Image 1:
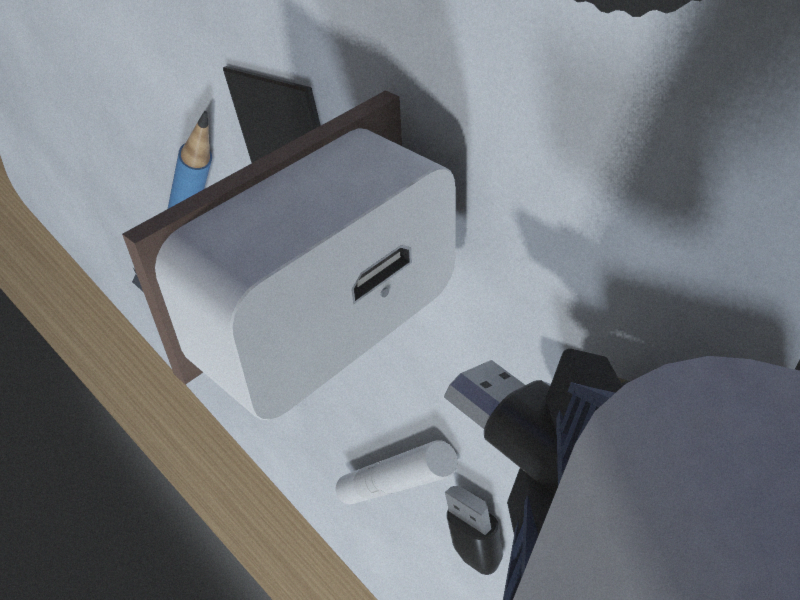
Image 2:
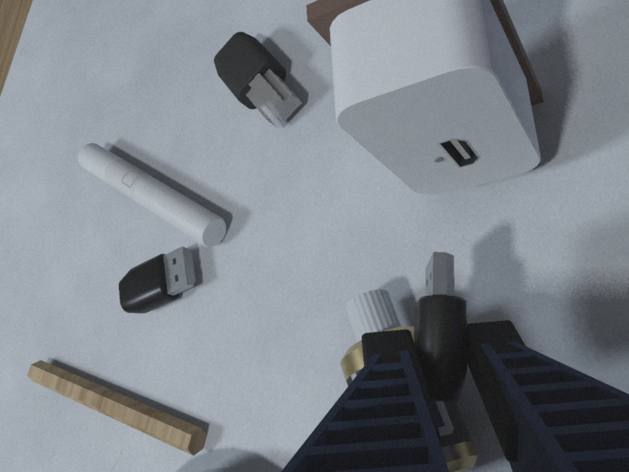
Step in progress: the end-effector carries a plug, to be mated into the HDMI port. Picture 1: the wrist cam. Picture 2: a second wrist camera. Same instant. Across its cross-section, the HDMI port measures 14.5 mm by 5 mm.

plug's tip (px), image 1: [470, 375]
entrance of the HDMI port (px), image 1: [382, 271]
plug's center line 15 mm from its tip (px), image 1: [540, 429]
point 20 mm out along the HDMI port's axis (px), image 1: [464, 321]
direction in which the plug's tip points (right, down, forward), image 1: [-0.72, -0.54, 0.45]
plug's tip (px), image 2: [439, 260]
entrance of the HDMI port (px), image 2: [461, 152]
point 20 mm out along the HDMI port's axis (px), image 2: [472, 236]
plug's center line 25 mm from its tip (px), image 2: [439, 381]
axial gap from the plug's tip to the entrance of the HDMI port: 25.1 mm
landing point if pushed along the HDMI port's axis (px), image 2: [426, 153]
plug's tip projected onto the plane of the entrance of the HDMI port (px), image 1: [368, 308]
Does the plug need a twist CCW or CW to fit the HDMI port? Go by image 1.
It needs a 27° twist CCW.
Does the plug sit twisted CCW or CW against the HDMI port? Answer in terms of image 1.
It sits twisted 27° CW.
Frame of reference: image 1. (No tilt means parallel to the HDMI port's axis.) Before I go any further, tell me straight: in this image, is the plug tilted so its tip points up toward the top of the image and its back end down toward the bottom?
Yes
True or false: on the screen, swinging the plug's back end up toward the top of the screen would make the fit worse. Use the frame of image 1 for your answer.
False
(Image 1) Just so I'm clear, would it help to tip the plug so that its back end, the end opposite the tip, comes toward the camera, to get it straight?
Yes
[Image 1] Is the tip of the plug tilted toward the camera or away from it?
toward
